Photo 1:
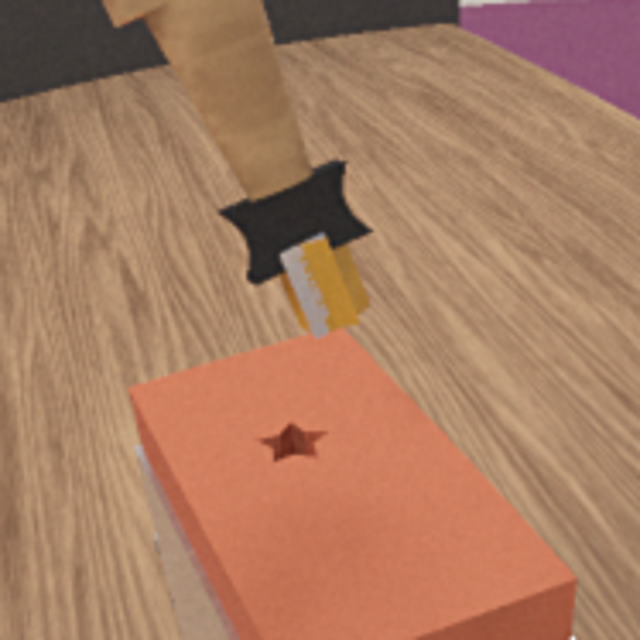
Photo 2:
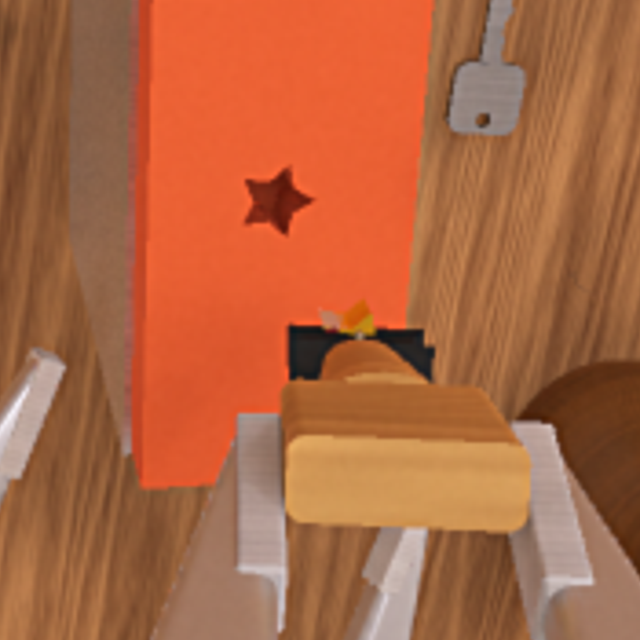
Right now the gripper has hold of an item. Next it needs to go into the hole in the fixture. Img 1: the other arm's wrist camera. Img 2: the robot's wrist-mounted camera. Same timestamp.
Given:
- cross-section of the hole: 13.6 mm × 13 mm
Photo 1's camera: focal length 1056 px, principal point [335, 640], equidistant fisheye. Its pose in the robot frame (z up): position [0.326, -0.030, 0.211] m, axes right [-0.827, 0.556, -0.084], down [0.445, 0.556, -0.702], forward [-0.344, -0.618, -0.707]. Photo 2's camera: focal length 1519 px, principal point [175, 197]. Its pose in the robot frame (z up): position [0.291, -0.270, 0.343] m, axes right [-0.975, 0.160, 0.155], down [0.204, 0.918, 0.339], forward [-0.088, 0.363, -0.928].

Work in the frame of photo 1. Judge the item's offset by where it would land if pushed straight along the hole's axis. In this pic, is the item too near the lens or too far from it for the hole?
Too near
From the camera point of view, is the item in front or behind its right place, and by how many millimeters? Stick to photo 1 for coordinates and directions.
In front, 9.4 mm
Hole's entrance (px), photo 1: [292, 442]
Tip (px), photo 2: [349, 333]
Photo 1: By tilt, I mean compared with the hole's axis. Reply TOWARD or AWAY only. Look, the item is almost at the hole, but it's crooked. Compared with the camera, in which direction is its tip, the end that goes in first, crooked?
TOWARD
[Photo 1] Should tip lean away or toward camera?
away
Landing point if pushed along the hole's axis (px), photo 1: [350, 466]
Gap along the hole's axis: 28.6 mm
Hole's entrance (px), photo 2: [275, 201]
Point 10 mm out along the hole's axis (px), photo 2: [288, 222]
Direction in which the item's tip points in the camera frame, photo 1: [0.36, 0.75, 0.55]
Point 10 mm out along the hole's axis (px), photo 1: [286, 396]
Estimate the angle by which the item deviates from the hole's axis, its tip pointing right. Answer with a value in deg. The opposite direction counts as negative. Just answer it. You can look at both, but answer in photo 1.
15
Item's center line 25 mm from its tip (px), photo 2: [362, 366]
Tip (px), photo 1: [337, 322]
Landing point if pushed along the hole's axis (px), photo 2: [307, 264]
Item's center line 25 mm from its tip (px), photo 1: [278, 180]
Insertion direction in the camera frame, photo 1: [0.08, 0.70, 0.71]
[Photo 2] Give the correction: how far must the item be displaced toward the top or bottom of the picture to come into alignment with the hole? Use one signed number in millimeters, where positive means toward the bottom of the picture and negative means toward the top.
-12.2 mm
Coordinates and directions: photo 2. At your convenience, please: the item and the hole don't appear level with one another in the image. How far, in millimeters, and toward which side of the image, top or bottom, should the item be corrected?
Toward the top, 12.2 mm
